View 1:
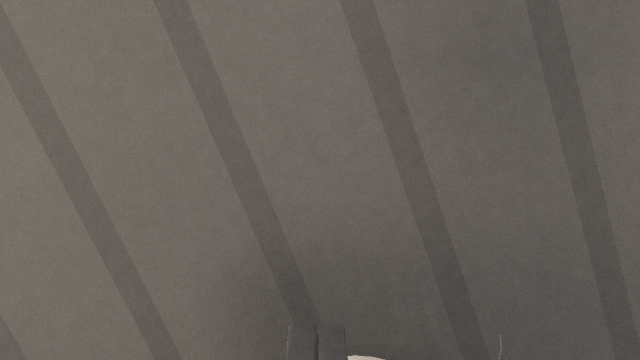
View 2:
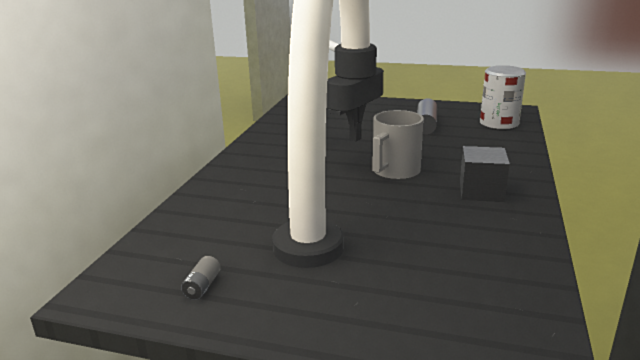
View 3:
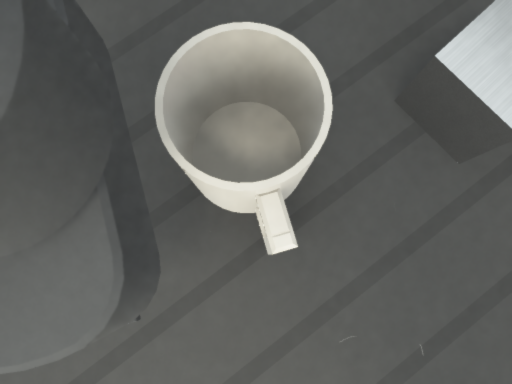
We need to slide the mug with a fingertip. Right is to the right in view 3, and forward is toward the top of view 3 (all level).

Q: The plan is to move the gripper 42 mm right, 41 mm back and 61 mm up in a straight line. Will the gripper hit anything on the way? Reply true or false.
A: false
